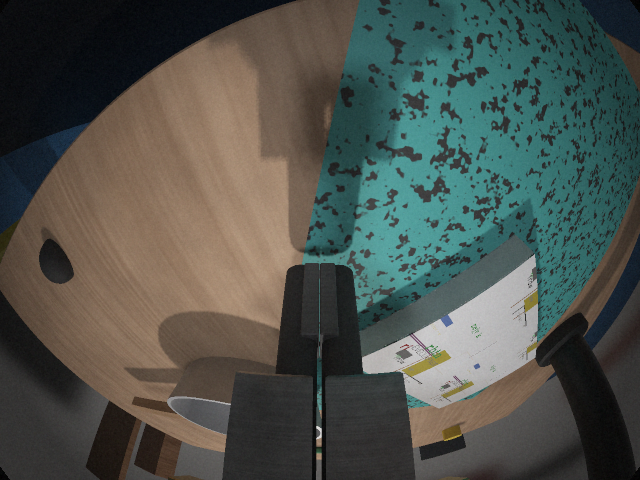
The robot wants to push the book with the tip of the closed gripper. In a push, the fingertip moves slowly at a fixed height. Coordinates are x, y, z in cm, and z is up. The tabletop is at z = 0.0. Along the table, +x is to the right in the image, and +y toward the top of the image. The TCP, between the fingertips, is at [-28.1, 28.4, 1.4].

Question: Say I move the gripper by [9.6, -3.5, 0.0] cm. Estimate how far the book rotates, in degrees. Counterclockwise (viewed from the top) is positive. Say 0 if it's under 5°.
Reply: -12

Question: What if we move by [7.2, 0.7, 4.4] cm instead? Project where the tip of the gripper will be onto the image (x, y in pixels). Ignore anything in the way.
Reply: [509, 334]

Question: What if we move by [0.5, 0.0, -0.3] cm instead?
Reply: [330, 276]

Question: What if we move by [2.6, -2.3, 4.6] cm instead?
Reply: [384, 394]

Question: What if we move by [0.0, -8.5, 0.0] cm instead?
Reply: [319, 368]

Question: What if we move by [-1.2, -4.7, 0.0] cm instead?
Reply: [298, 339]
